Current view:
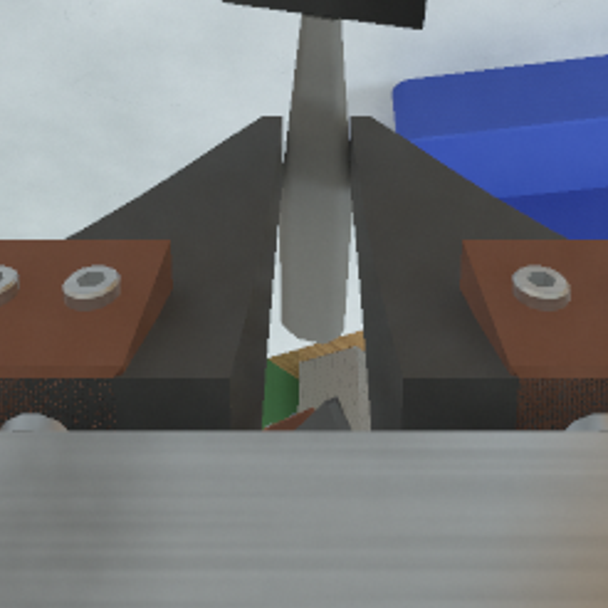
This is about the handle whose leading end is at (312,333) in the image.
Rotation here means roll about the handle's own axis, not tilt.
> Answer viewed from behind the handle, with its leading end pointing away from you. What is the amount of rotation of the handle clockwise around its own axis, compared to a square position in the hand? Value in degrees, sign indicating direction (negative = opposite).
13

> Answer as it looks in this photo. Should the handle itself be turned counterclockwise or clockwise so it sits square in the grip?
counterclockwise

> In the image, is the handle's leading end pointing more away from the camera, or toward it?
away
